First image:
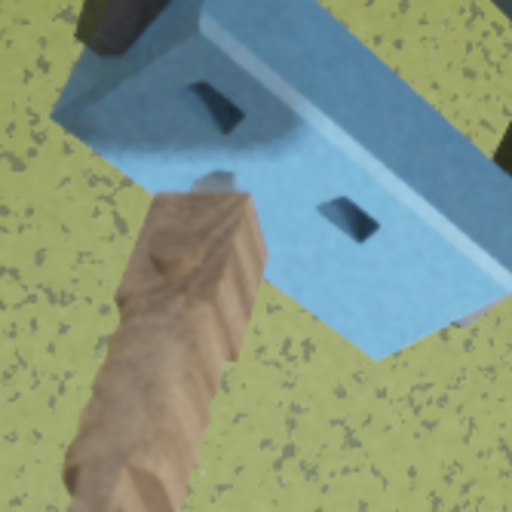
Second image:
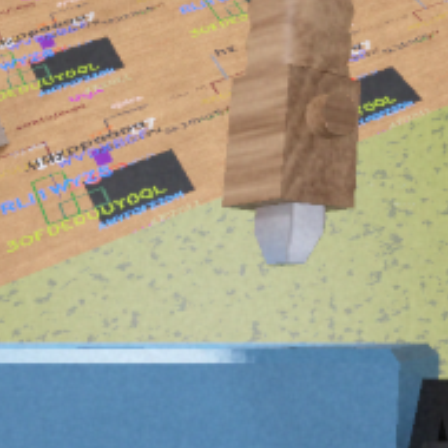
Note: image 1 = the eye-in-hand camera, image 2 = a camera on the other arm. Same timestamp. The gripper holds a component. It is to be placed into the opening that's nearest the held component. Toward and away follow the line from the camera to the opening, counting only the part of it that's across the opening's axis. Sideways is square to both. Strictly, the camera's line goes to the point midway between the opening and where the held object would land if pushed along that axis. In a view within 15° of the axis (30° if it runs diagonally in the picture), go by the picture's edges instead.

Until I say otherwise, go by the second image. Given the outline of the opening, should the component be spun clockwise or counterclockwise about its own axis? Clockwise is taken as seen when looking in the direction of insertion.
Counterclockwise
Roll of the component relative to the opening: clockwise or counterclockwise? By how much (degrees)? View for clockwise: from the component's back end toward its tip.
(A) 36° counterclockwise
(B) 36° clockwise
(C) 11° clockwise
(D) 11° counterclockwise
B
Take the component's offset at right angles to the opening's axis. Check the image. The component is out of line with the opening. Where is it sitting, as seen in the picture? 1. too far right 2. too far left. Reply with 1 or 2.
2
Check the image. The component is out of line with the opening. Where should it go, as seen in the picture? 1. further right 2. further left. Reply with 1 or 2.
1
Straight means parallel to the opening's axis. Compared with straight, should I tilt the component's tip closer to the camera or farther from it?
Farther from the camera.
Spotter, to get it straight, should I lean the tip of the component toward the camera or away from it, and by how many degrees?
Away from the camera, 2°
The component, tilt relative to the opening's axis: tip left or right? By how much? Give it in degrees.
0°
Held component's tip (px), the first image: (227, 182)
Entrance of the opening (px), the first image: (211, 106)
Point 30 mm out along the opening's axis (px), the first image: (127, 331)
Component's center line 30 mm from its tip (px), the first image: (140, 437)
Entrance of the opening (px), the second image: (325, 346)
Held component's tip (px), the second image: (285, 264)
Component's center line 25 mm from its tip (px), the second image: (300, 22)
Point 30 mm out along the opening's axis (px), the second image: (343, 47)
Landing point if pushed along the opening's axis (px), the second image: (279, 346)
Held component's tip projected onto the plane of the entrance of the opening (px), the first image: (245, 131)
